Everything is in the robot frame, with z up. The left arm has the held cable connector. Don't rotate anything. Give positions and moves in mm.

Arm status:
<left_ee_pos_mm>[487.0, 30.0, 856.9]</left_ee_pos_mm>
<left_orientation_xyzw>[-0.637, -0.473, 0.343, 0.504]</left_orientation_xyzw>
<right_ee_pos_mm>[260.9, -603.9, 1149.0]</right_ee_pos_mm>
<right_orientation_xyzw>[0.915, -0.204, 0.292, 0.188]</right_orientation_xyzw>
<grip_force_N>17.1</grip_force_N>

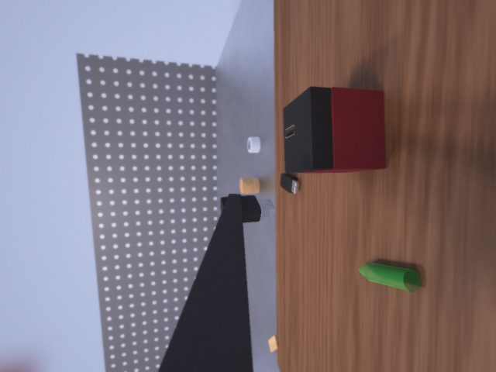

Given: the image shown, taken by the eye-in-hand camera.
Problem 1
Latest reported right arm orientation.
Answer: [0.915, -0.204, 0.292, 0.188]
